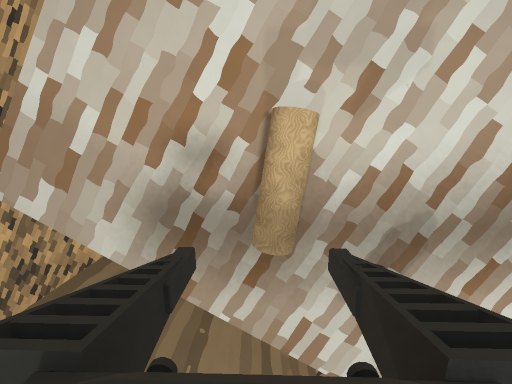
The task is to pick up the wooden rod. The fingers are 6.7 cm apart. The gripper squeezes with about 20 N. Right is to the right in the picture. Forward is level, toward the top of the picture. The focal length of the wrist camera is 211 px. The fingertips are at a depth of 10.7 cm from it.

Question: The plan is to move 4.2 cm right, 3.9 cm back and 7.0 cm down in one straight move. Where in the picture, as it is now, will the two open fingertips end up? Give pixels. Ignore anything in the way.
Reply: (270, 258) and (348, 259)

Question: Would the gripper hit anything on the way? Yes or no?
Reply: No

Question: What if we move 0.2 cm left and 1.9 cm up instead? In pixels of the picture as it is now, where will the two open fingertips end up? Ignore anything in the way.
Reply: (176, 281) and (336, 283)

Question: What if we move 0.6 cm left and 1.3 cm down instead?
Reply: (192, 246) and (310, 247)
